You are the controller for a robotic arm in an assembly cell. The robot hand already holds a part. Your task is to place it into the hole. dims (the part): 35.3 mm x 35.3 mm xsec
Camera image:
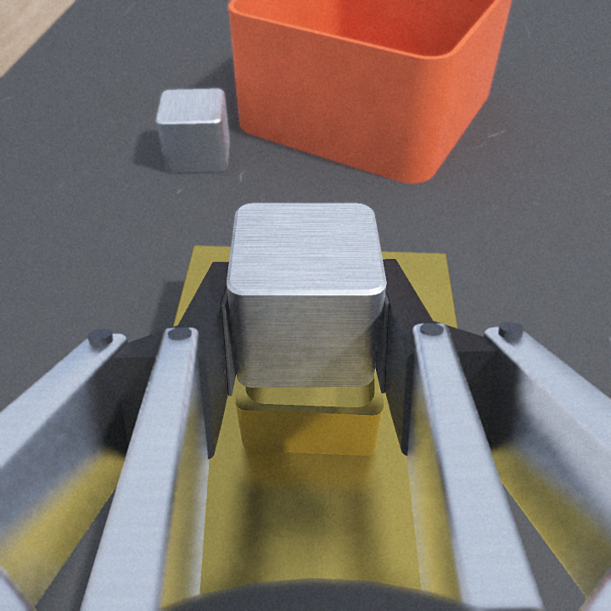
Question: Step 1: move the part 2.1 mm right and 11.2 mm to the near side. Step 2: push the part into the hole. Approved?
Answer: Not yet. That move goes the wrong way. Tilt the part's top 5 degrees to the near side, pivoting on its lower end. Turn it 4 degrees clockwise, as seen from its top. Shift the part 2.1 mm right and 11.2 mm to the far side. Then guide it straight in.
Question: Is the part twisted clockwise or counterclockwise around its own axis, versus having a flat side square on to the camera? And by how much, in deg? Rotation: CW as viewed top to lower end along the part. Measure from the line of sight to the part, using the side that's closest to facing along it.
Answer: counterclockwise, 1 degree
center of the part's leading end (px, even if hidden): [304, 338]
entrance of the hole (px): [311, 352]
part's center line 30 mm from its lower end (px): [305, 251]
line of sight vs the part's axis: 44 degrees
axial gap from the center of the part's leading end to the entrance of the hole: 21.0 mm
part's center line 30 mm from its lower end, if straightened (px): [304, 259]
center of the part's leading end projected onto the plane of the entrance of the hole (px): [304, 382]
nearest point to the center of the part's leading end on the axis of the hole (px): [312, 308]
